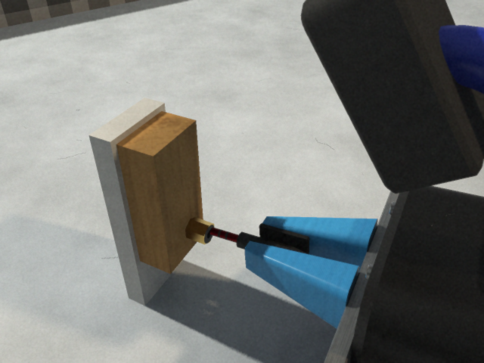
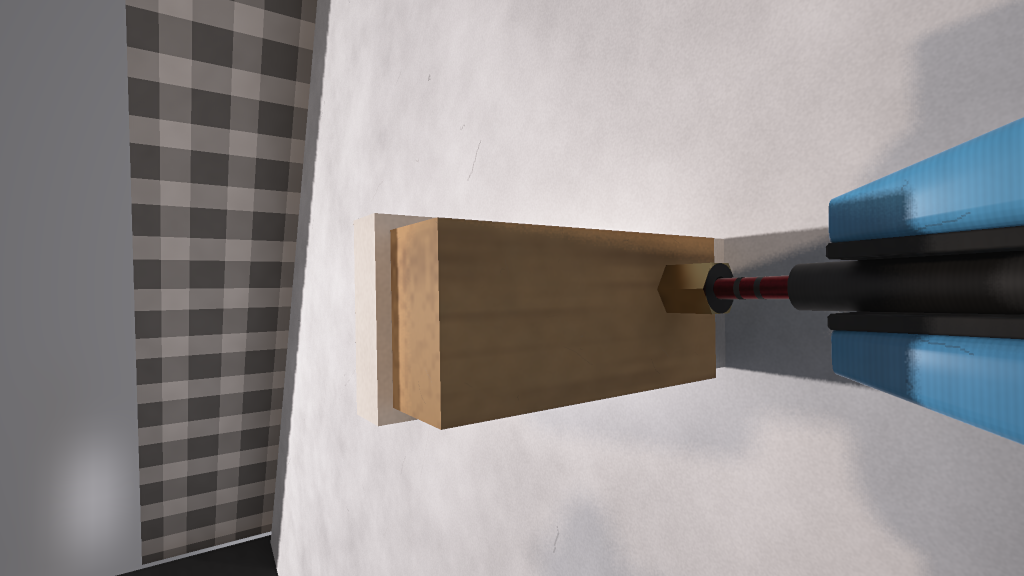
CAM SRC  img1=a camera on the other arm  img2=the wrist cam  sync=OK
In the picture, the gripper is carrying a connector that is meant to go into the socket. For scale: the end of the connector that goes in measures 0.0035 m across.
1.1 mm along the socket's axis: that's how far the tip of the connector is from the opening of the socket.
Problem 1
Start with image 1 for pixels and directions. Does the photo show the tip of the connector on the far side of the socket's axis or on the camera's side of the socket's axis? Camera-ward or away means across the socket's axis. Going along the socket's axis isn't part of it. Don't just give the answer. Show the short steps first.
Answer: Image 1: tip at (211, 230), socket at (209, 234)
Image 2: tip at (717, 288), socket at (720, 288)
Let g be the gap along the axis, d the offset away from image 1's camera, and s the offset downward in image 1
s ≈ -1.6 mm
In image 1 it looks 0.3 mm out along the axis: 0.92 g + 0.39 d = 0.3
In image 2 it looks 0.1 mm across the axis (down is positive): -0.66 d + 0.75 s = 0.1
Solving: g = 1.2 mm, d = -2.0 mm
=> Camera's side

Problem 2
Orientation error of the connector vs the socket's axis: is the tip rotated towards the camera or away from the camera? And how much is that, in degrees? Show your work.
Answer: If it were straight, the connector would be seen about 67° from end-on
It's seen about 64° from end-on
Its back end leans 67 - 64 = 3° towards the camera, so its tip points away from the camera
=> Away, 3°

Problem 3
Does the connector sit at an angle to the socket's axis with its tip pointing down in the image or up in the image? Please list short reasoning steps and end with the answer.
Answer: Tip at (211, 230)
10 mm back along its center line: (231, 237)
If it were straight, that would be at (231, 238)
The difference has a component of 1.3 px up in the image
At about 2.39 px/mm, that's 1.3 / 2.39 = 0.5 mm
Its back end leans asin(0.5 / 10) = 3° that way, so its tip points down in the image
=> Down

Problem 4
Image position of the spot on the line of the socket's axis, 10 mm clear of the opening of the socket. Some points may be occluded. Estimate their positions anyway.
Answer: (229, 241)

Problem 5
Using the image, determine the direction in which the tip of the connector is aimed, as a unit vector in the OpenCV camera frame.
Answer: [-0.89, -0.22, 0.40]

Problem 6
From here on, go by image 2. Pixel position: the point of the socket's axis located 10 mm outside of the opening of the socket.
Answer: (778, 287)

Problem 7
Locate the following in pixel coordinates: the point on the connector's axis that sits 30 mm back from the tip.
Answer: (936, 284)

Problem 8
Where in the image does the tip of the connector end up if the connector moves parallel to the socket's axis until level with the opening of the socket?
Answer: (711, 288)

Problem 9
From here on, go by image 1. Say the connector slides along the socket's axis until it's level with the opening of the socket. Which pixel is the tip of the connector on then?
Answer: (209, 230)
